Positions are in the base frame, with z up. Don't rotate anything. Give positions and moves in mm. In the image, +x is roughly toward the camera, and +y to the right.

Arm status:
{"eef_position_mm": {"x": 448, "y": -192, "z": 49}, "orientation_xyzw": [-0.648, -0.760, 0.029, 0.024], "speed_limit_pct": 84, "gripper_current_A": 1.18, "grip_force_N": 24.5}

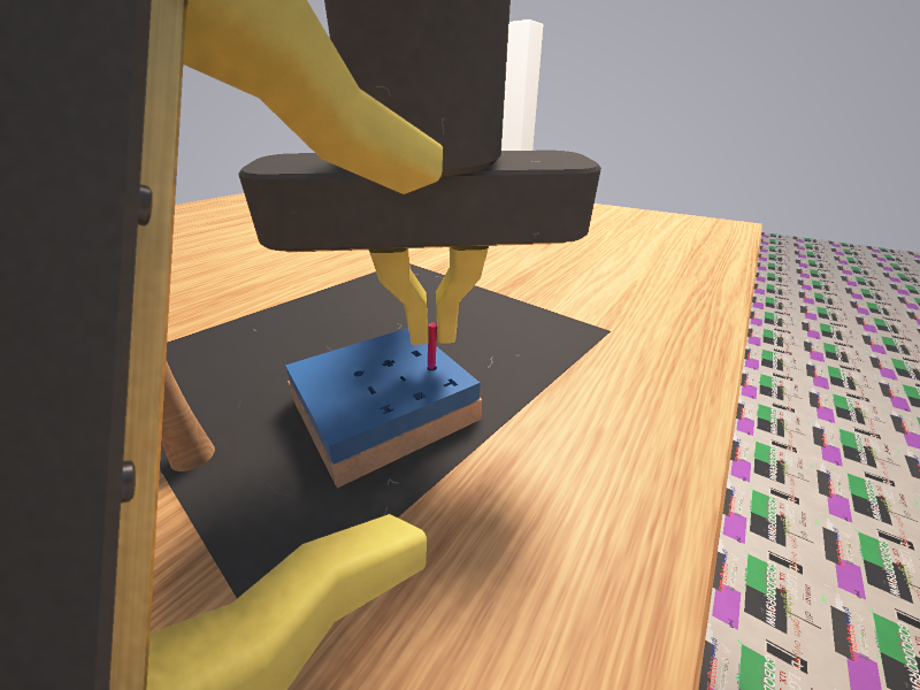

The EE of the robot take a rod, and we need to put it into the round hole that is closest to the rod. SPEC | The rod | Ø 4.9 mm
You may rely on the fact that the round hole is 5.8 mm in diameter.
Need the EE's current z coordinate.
49
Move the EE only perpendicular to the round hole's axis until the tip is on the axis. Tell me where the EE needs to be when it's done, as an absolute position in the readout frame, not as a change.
{"x": 447, "y": -192, "z": 49}
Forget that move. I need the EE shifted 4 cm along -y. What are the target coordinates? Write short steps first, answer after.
Now at {"x": 448, "y": -192, "z": 49}
Move by {"x": 0, "y": -40, "z": 0}
x: 448 + 0 = 448
y: -192 - 40 = -232
z: 49 + 0 = 49
So: {"x": 448, "y": -232, "z": 49}
